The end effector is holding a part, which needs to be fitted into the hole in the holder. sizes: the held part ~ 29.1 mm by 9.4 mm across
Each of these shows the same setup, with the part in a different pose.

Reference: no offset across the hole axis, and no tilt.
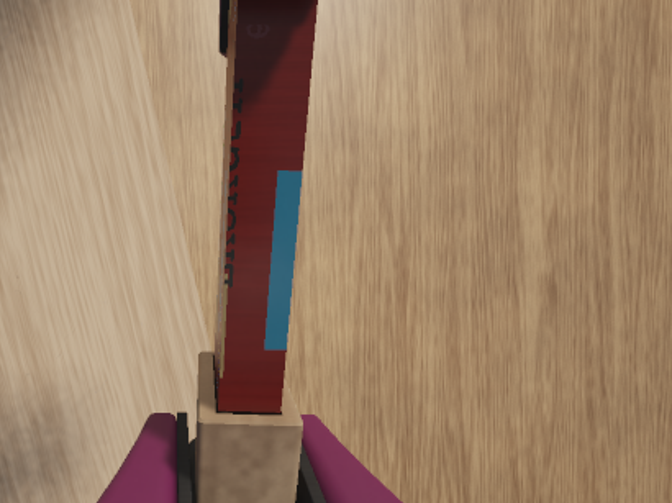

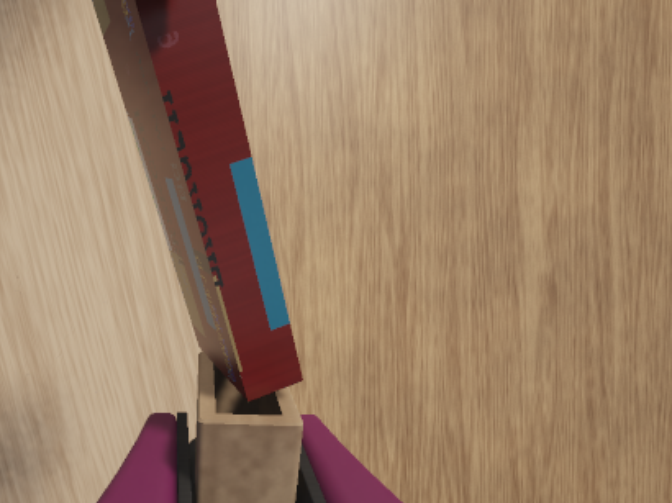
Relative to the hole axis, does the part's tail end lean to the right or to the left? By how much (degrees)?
left, 17°
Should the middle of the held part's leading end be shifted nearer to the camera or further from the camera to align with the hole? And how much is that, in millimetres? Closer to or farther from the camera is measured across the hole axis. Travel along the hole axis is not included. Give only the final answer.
nearer, 3.6 mm

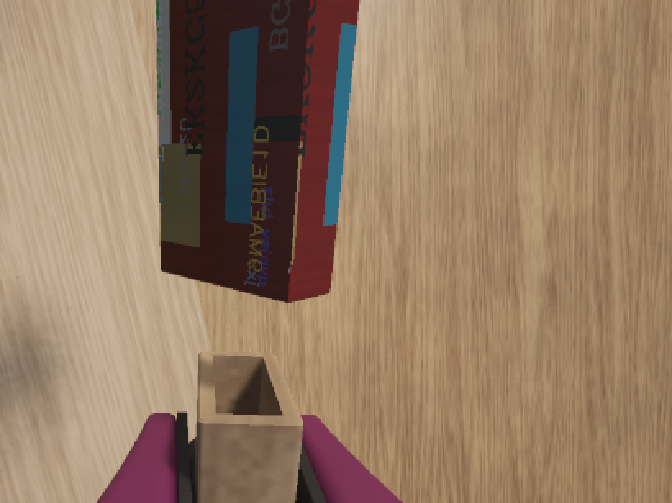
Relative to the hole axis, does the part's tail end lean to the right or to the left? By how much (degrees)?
left, 1°
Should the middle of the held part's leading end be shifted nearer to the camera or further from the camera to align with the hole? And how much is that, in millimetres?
further, 1.1 mm

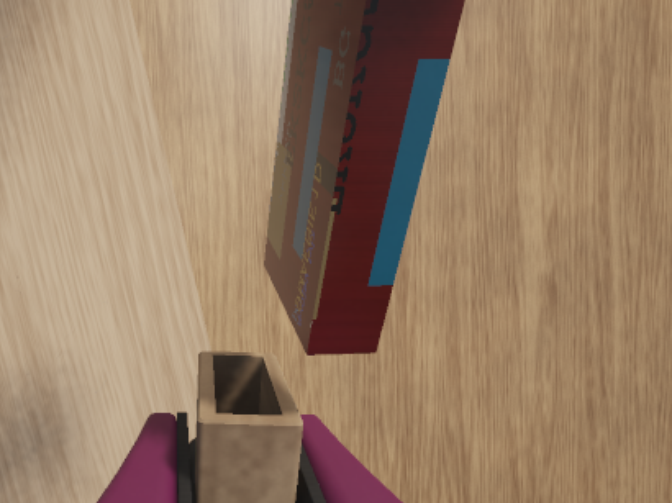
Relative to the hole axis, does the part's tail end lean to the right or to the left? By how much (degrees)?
right, 2°
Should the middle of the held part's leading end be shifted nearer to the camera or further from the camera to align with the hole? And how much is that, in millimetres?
further, 5.4 mm

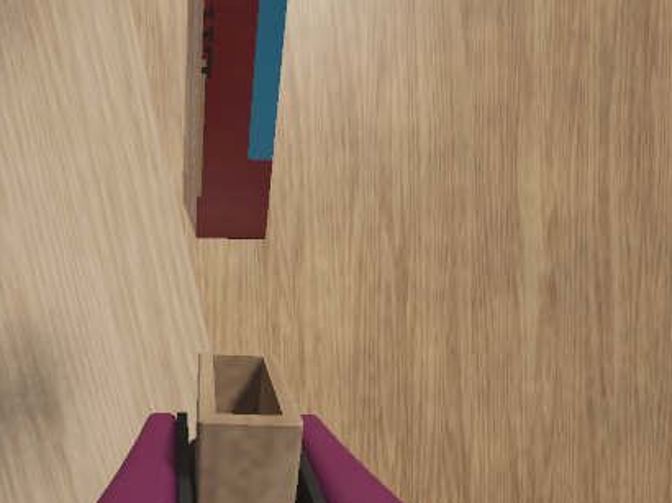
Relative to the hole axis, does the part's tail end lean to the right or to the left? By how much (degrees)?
right, 1°
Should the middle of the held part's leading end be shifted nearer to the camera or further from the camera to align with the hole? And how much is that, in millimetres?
further, 1.1 mm

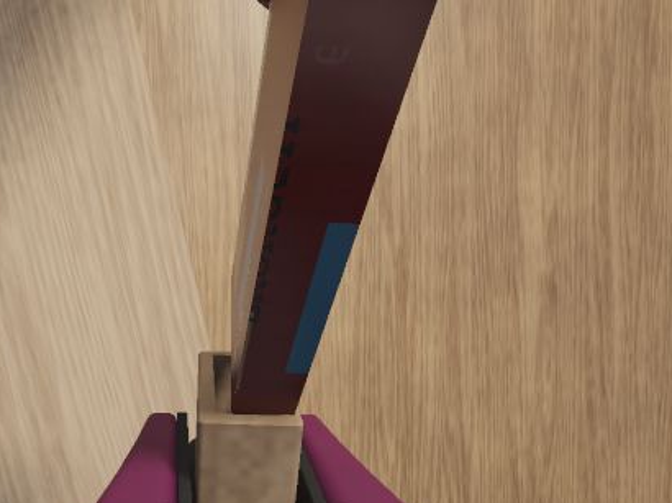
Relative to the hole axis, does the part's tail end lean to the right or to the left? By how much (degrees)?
right, 5°
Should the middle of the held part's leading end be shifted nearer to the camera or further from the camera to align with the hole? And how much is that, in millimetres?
further, 2.3 mm

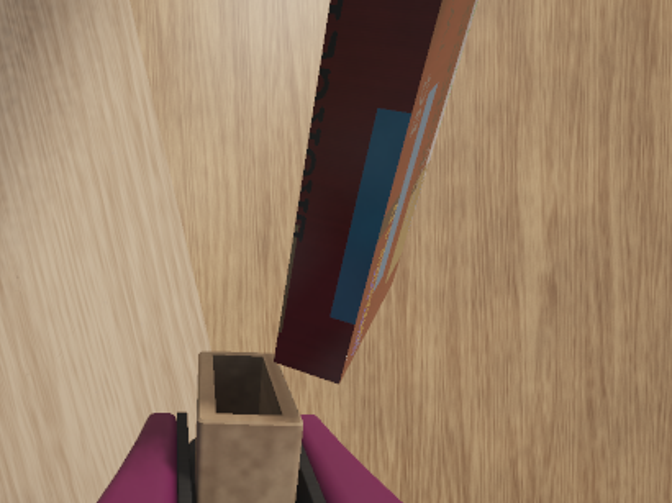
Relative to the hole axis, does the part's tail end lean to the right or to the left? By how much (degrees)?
right, 4°
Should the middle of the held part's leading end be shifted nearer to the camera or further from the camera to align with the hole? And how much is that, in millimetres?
further, 5.2 mm

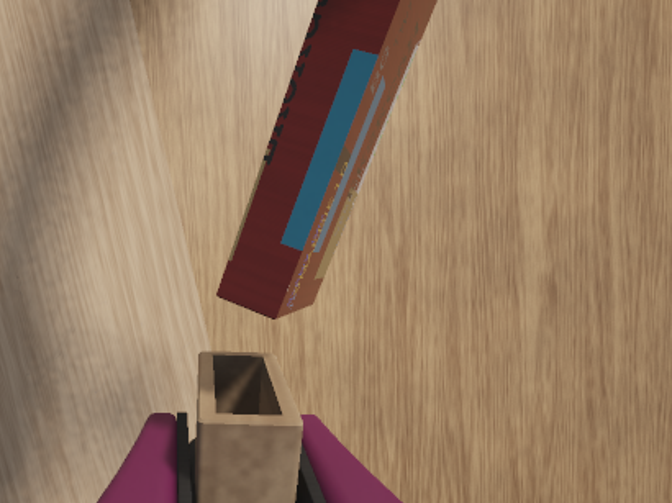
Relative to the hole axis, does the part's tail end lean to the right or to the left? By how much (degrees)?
right, 16°
